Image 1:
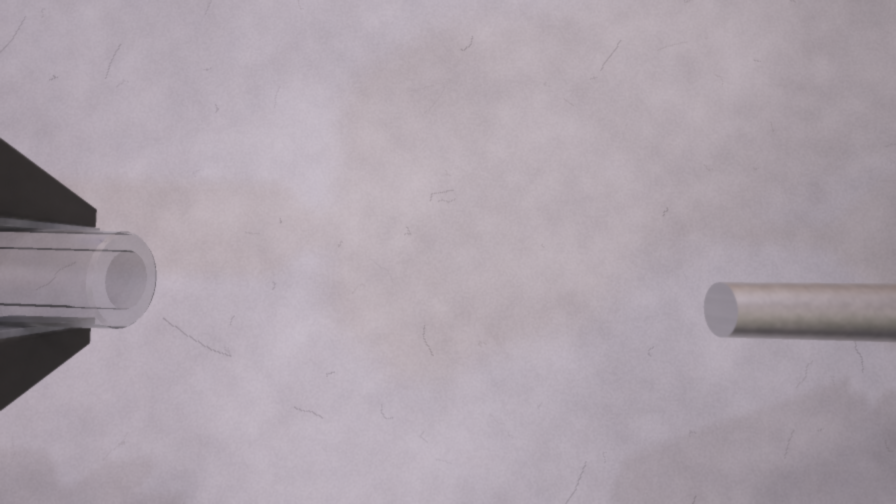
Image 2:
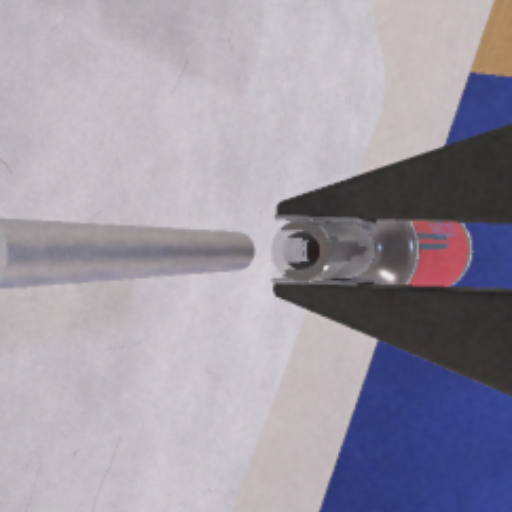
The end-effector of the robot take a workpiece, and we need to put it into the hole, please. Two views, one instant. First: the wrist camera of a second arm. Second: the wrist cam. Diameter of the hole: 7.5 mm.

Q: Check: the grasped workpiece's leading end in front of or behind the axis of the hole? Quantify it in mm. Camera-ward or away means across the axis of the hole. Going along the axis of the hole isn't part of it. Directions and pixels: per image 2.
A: 13 mm in front
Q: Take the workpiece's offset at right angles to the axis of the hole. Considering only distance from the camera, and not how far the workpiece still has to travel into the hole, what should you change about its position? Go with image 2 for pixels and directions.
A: Move it farther from the camera
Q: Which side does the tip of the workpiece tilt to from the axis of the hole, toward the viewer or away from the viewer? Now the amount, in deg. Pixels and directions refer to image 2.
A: 6 degrees toward
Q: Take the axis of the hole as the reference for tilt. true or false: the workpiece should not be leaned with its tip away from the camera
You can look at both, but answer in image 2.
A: false
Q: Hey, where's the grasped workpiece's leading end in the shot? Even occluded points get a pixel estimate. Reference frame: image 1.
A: [719, 309]
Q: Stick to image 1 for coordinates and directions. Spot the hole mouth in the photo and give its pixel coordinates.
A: [127, 279]
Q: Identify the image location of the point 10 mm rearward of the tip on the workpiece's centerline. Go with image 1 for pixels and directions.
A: [821, 311]
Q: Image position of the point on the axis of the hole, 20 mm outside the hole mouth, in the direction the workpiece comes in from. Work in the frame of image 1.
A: [283, 284]
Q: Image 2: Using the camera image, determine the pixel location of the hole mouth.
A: [301, 250]
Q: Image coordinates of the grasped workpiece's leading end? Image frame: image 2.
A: [236, 251]
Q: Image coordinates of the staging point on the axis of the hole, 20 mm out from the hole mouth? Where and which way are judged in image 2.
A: [264, 251]
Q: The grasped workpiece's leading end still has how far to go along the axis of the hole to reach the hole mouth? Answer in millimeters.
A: 66 mm
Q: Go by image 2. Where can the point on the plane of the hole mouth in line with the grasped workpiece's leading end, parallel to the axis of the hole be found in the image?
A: [366, 250]
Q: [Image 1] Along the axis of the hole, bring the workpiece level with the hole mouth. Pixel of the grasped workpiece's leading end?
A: [35, 288]
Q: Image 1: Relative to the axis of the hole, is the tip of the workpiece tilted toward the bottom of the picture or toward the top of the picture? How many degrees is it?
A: 1 degree down
